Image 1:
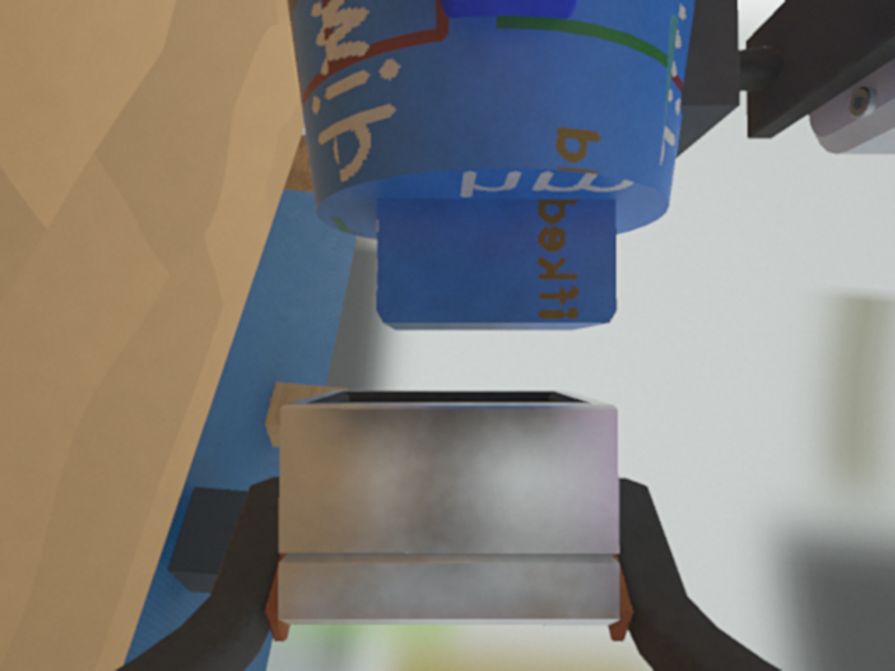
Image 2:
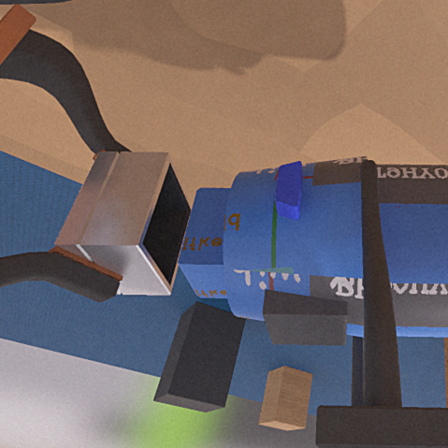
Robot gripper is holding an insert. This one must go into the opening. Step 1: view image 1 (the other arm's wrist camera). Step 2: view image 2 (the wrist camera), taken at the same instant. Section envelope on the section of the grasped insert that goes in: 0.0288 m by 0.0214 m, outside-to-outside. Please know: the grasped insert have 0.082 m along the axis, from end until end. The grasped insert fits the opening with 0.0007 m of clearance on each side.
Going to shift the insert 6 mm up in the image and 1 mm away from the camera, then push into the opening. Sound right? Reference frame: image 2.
Yes. It's already straight, so go ahead.
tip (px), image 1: (489, 327)
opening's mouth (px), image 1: (448, 396)
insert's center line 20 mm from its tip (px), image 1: (489, 182)
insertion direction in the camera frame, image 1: [0.00, 1.00, -0.04]
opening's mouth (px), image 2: (170, 224)
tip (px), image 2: (196, 242)
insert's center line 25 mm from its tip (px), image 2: (273, 244)
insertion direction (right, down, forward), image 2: [-1.00, -0.02, 0.01]
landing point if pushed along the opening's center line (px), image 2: (168, 242)
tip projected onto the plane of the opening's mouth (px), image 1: (489, 394)
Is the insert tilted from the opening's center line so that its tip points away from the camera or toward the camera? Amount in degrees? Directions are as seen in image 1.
0 degrees
